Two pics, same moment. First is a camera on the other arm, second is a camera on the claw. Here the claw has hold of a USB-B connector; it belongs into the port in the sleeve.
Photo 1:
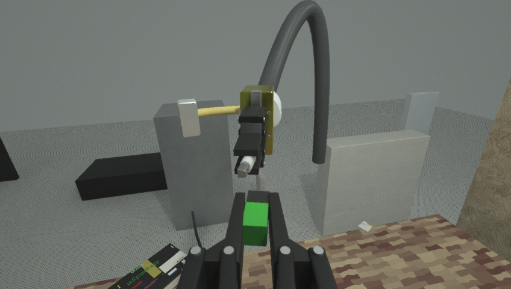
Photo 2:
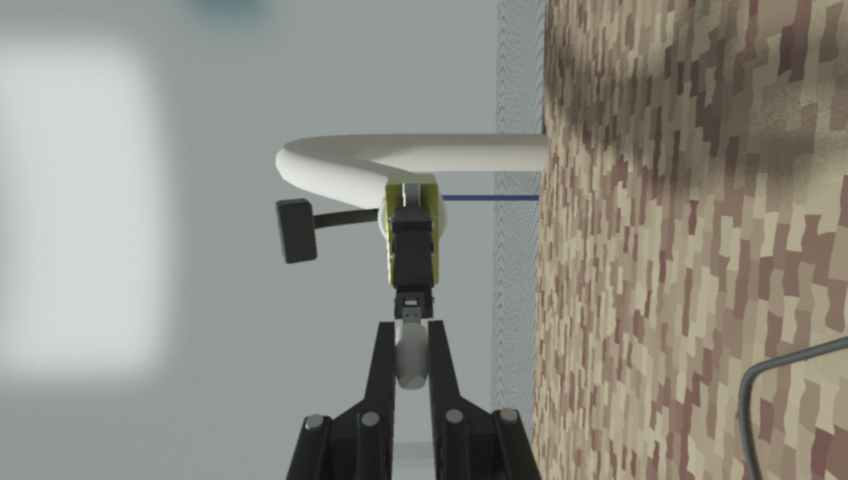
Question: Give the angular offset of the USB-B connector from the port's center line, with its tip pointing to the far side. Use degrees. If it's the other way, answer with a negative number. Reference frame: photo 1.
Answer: 1.5
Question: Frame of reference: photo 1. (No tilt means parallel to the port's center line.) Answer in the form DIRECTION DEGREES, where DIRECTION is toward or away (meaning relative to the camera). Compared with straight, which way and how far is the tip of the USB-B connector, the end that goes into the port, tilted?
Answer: away 1.5
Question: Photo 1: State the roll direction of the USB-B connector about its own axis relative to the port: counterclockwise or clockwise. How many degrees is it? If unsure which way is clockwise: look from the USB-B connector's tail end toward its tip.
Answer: Clockwise, 0.9°
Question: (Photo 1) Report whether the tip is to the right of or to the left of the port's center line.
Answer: Left
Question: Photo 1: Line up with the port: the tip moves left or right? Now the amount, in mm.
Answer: Right, 16.7 mm
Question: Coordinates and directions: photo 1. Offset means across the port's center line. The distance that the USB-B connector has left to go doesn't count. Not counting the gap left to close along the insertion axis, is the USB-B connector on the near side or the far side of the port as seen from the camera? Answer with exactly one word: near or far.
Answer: far
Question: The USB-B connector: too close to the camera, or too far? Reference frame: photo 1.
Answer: Too far
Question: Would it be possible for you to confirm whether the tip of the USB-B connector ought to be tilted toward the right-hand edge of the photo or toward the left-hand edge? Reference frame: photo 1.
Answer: It ought to be tilted toward the right-hand edge.
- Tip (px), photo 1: (241, 174)
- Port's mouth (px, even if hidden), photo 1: (258, 199)
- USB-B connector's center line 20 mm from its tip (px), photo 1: (247, 163)
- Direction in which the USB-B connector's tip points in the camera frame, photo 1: [-0.21, 0.39, -0.90]
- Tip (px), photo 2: (411, 313)
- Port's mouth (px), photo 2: (410, 303)
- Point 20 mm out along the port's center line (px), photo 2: (410, 324)
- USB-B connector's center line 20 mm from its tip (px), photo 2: (411, 345)
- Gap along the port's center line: 35.9 mm
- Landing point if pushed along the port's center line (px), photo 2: (411, 276)
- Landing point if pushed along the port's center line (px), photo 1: (234, 199)
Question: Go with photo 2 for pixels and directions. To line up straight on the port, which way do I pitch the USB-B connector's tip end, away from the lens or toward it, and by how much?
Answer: Away from the lens, 7.1°
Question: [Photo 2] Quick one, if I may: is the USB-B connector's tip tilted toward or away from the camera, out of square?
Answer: Toward
